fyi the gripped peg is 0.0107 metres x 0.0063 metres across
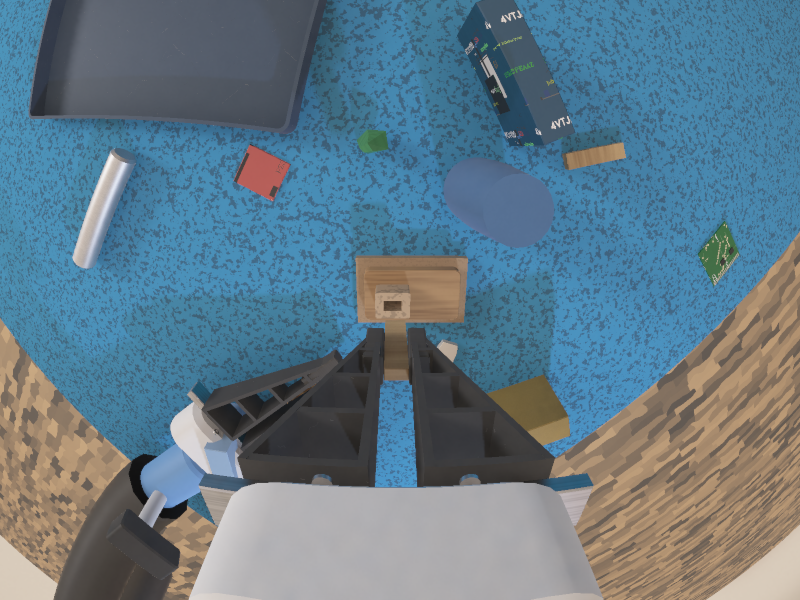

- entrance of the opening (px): x=392, y=305
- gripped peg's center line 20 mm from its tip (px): x=395, y=344
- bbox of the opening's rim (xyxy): [383, 300, 401, 310]
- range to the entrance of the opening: 23.5 cm
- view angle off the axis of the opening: 22°
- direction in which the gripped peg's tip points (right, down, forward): [-0.01, -0.40, 0.92]
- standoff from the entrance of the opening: 28.0 mm
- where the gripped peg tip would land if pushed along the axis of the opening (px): x=395, y=305
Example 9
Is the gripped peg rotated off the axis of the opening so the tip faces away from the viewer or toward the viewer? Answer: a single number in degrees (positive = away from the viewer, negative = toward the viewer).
-2
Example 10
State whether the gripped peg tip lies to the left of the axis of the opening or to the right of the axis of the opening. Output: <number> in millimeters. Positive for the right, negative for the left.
+1.5
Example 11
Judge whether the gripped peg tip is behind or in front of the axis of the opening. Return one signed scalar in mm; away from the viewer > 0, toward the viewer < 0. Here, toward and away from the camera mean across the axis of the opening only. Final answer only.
-0.2
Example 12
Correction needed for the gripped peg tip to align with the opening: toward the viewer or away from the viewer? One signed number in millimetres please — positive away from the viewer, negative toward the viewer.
+0.2
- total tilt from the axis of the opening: 2°
